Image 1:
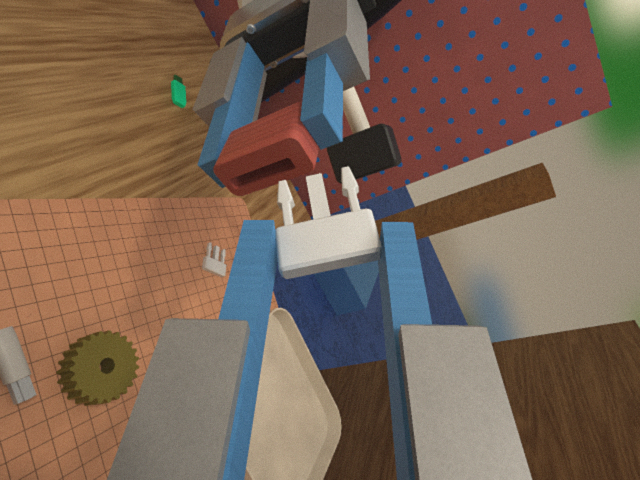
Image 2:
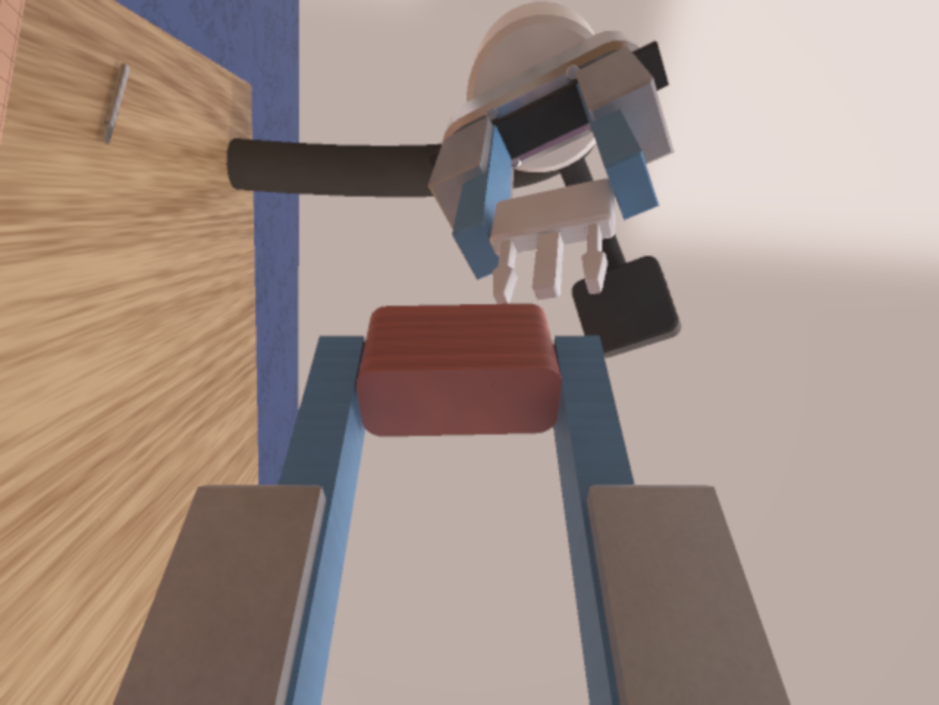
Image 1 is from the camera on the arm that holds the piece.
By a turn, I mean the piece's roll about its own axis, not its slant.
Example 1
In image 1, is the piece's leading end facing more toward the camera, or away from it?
away
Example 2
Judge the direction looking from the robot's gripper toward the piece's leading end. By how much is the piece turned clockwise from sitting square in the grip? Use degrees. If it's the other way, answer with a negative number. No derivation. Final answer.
-7
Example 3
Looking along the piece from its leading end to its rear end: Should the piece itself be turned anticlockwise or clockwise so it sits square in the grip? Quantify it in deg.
7° anticlockwise
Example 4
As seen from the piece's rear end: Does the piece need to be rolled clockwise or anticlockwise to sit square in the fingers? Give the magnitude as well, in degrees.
7° clockwise
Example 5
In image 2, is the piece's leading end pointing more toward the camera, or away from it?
toward
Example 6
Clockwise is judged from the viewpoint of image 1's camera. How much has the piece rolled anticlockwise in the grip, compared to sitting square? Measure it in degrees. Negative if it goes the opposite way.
7
